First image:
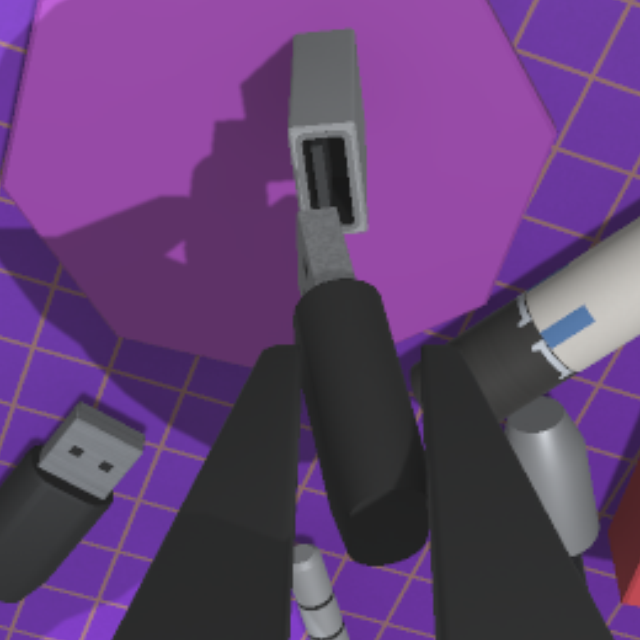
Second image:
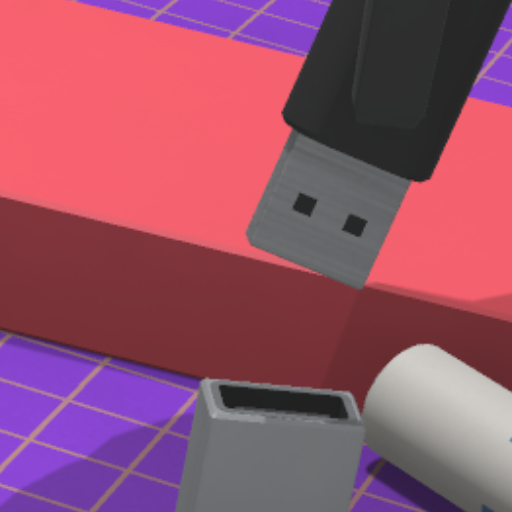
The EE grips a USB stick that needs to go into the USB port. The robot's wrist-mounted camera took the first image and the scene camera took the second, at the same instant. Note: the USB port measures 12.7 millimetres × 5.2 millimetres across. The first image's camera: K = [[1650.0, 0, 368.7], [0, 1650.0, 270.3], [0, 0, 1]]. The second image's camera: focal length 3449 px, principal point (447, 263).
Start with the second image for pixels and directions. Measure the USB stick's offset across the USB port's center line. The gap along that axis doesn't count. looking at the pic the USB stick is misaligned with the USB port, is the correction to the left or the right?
to the right
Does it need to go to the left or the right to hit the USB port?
right
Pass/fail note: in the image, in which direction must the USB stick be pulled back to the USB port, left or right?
Right
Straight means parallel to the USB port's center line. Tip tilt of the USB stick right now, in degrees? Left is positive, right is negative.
+13°
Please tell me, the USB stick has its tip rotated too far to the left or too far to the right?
Too far to the left.
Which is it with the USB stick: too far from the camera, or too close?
Too close to the camera, 1 mm.
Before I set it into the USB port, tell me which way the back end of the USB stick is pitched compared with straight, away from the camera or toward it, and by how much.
Away from the camera by 14°
